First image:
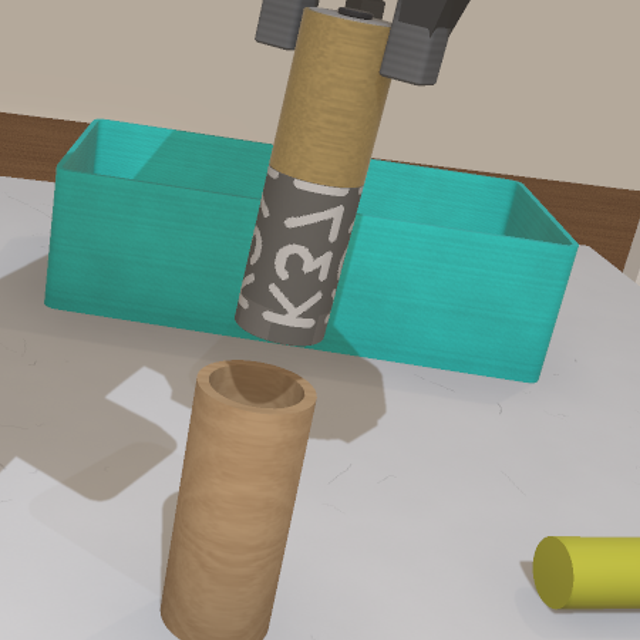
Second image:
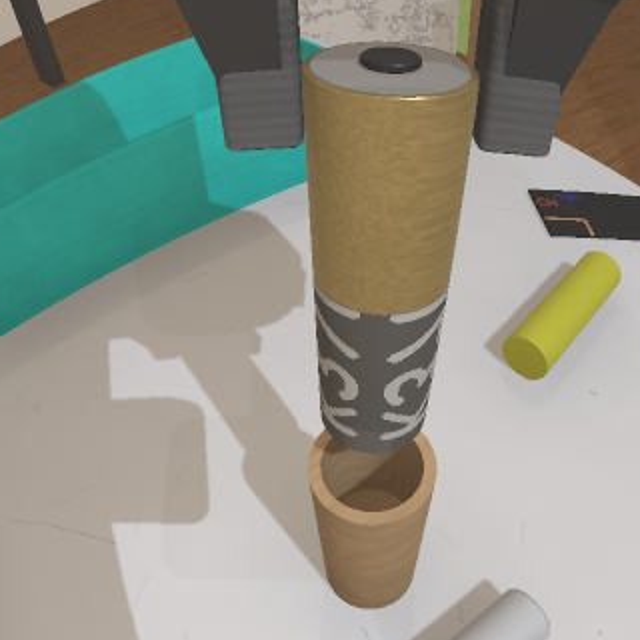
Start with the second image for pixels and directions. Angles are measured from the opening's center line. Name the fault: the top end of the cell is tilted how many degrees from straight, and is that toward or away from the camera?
2 degrees away from the camera
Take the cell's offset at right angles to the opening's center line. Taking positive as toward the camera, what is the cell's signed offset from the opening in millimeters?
-4.9 mm
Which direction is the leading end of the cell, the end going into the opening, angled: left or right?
left
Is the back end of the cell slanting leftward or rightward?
It slants rightward.
